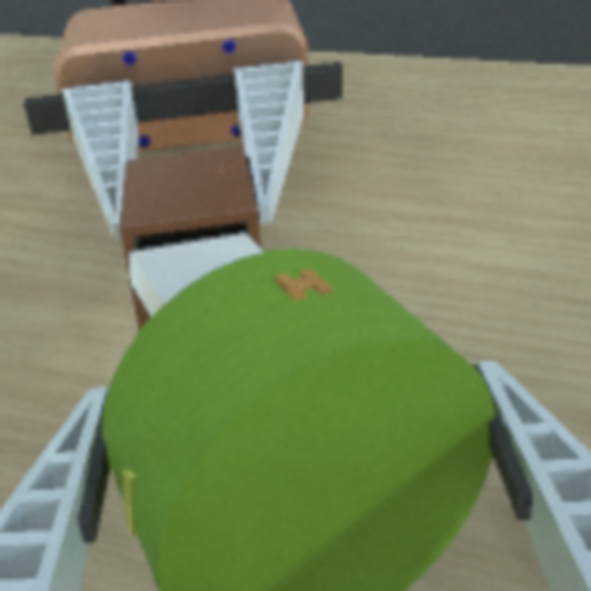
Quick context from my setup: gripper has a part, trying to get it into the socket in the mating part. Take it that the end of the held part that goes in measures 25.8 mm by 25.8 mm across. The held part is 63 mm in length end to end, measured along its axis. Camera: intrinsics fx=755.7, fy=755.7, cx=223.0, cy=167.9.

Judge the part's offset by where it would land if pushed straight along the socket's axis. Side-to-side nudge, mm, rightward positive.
2.6 mm
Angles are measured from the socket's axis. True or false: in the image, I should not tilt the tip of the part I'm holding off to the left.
True
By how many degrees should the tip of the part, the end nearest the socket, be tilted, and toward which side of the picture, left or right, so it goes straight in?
19.2° to the right
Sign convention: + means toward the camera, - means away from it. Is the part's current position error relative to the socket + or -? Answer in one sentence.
The error is +.
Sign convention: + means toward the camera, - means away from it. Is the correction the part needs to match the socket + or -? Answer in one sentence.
The correction is -.
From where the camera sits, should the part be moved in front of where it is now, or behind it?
behind
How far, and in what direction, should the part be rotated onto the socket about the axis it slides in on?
9.0 degrees counterclockwise
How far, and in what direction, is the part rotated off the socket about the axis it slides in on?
9.0 degrees clockwise
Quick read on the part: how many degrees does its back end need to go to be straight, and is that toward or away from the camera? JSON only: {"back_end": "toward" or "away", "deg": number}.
{"back_end": "away", "deg": 1.7}
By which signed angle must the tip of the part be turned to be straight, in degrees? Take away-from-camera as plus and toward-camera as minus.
-1.7°
